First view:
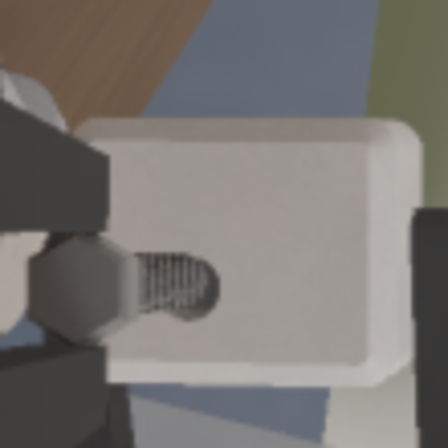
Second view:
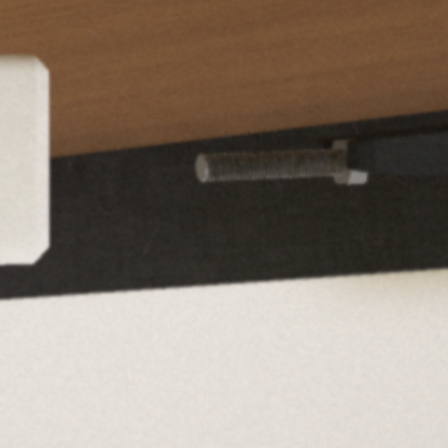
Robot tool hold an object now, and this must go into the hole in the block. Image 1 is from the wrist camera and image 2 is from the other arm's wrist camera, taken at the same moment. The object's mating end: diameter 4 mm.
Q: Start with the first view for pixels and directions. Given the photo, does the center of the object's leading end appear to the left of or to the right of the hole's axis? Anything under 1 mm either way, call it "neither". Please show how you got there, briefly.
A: Tip at [180, 279], hole at [188, 288]
Gap along the axis ≈ 23.2 mm
Pushed straight in, it lands at [246, 263]
Its miss has a component of 58.3 px to the right
Scale that way ≈ 12.31 px/mm
Offset = 58.3 / 12.31 = 4.7 mm
=> Right

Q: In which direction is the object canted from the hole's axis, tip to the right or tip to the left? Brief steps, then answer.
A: Tip at [180, 279]
20 mm back along its center line: [97, 287]
If it were straight, that would be at [107, 298]
The difference has a component of 9.9 px to the left
At about 15.95 px/mm, that's 9.9 / 15.95 = 0.6 mm
Its tail end leans asin(0.6 / 20) = 2° that way, so its tip points to the right
=> Right

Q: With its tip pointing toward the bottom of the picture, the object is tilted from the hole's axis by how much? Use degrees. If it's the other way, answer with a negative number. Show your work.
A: Tip at [180, 279]
20 mm back along its center line: [97, 287]
If it were straight, that would be at [107, 298]
The difference has a component of 10.8 px toward the top of the picture
At about 16.42 px/mm, that's 10.8 / 16.42 = 0.7 mm
Its tail end leans asin(0.7 / 20) = 2° that way, so its tip points toward the bottom of the picture
=> 2

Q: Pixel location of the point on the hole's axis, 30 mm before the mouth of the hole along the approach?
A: [88, 315]

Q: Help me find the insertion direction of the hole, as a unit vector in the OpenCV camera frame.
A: [0.17, -0.04, 0.98]

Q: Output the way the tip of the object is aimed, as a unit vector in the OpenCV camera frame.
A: [0.20, -0.01, 0.98]

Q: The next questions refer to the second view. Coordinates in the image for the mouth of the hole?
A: [40, 134]

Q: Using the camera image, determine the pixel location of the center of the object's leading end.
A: [200, 167]

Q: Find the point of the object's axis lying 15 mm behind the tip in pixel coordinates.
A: [299, 163]

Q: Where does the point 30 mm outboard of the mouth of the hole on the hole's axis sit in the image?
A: [252, 134]

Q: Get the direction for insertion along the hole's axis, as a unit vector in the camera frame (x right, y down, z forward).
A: [-0.98, 0.00, -0.19]

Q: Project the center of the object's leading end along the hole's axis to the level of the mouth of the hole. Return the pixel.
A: [37, 169]

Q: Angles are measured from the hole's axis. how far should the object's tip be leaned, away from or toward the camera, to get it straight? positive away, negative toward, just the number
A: +2°

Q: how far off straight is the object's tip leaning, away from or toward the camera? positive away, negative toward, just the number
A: -2°
